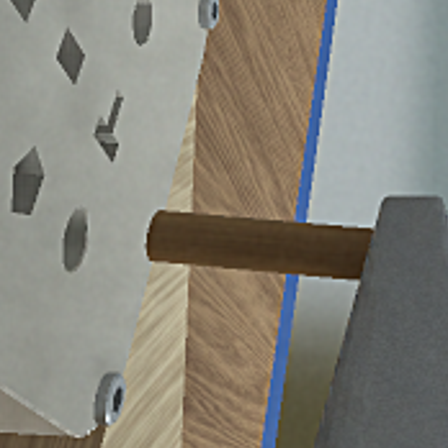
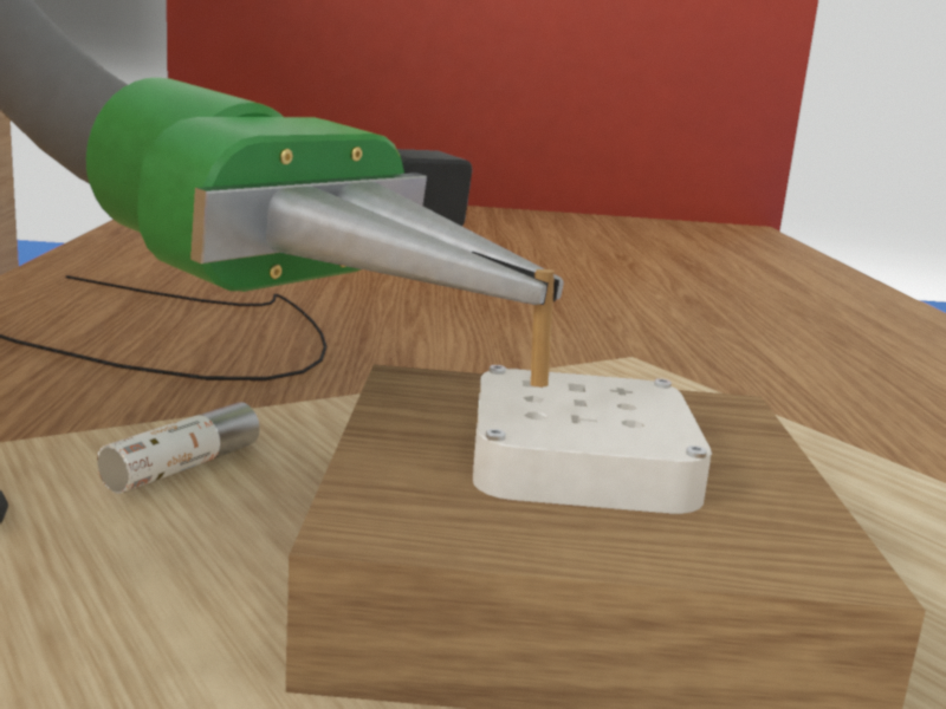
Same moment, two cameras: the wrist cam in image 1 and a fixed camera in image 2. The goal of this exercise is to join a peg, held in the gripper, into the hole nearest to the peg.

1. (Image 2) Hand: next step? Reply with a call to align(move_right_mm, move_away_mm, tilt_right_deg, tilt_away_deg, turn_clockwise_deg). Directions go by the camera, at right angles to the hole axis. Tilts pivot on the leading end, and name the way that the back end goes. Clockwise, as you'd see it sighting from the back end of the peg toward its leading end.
align(-0.3, -1.4, 3, -2, 0)

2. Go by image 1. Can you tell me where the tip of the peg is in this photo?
[156, 235]

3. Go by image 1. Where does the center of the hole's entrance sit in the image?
[76, 239]

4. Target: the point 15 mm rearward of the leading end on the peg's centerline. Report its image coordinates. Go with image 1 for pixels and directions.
[284, 247]

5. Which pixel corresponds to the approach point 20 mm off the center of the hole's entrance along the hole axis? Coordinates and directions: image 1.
[246, 248]

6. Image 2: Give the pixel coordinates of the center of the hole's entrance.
[535, 415]

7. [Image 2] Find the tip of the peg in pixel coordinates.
[539, 384]

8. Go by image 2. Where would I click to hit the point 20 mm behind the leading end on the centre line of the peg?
[542, 321]

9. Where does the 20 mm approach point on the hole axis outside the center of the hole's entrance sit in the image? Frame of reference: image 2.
[541, 353]

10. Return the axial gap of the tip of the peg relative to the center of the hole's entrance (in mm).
9.7 mm

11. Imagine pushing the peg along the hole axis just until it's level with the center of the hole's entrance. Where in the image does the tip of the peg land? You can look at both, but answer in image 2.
[536, 414]

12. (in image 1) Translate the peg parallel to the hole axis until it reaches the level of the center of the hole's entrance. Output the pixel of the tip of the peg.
[73, 231]
